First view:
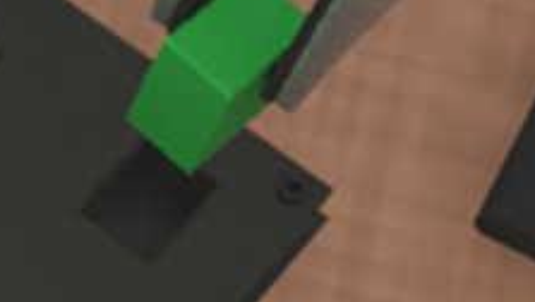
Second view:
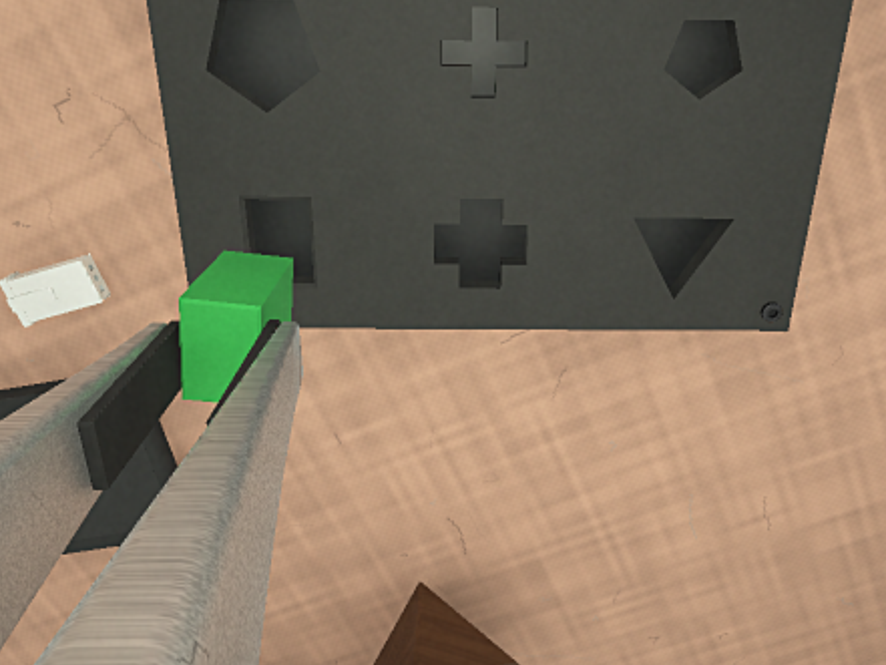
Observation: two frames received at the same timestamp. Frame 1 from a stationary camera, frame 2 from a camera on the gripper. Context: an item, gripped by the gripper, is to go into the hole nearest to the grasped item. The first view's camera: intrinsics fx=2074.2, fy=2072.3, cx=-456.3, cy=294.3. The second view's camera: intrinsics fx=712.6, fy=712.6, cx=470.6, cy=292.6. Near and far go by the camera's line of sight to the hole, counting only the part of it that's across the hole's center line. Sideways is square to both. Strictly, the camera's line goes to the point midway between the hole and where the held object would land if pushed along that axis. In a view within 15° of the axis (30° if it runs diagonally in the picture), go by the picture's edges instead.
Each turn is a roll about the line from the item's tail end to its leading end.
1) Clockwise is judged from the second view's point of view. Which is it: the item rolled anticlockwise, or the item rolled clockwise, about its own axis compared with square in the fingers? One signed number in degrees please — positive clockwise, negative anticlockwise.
7
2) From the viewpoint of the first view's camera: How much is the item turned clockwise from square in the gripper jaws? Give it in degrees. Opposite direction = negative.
7
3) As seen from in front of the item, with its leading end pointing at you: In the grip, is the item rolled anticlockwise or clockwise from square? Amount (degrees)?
7 degrees anticlockwise
